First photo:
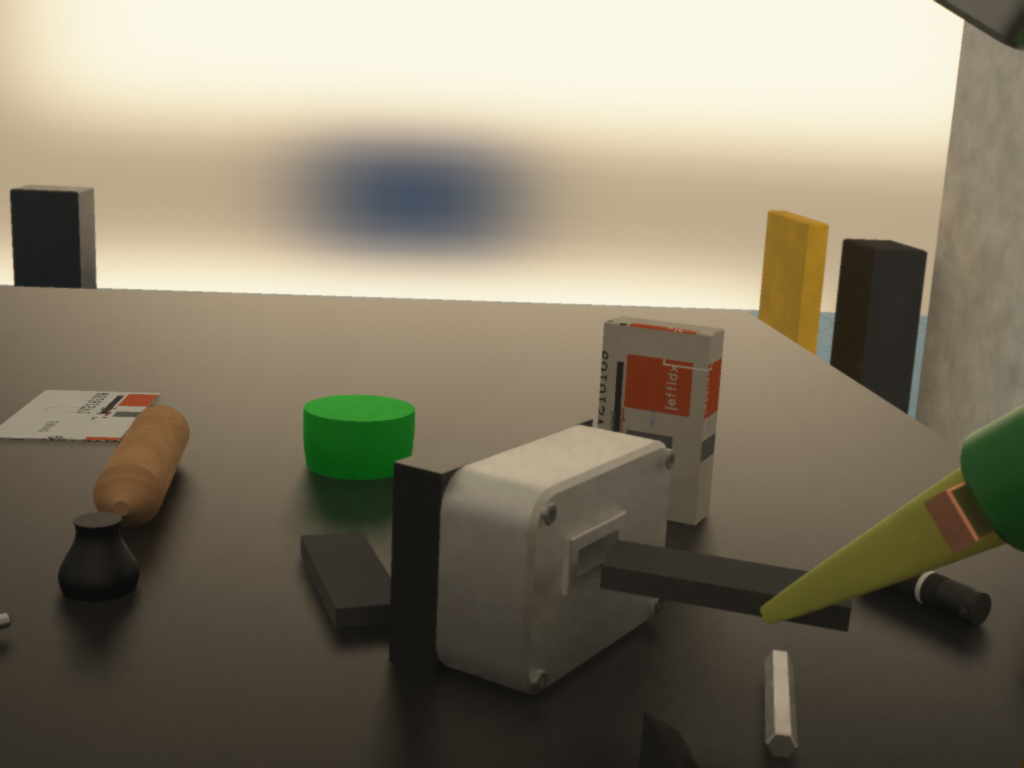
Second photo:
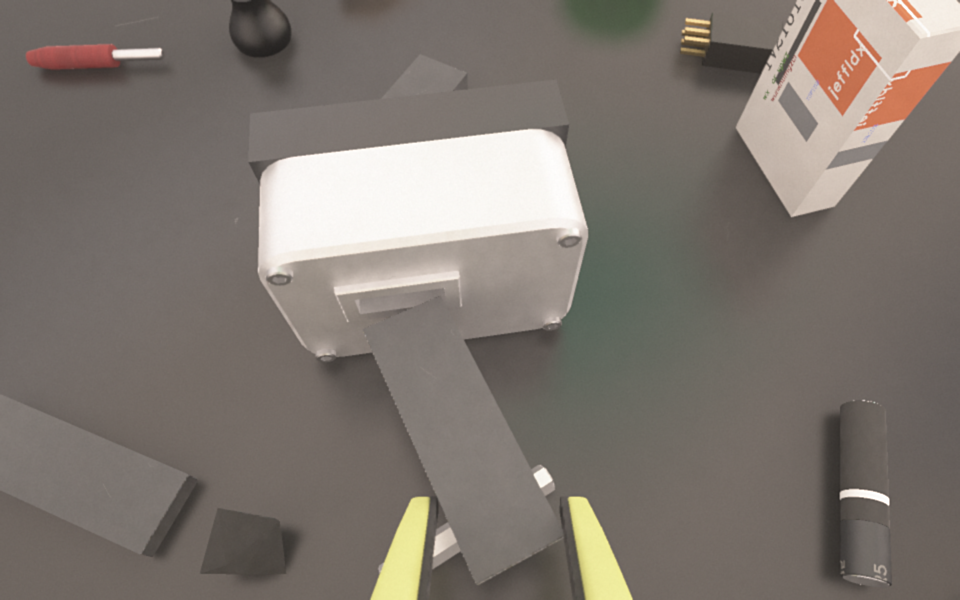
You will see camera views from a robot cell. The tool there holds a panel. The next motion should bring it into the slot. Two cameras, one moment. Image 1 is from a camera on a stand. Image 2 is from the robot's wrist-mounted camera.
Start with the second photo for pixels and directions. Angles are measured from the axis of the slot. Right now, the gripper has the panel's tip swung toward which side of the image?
Left

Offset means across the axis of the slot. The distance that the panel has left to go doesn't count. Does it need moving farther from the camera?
No.

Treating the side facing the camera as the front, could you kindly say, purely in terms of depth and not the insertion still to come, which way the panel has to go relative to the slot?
Toward the front

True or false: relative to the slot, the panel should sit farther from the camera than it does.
False
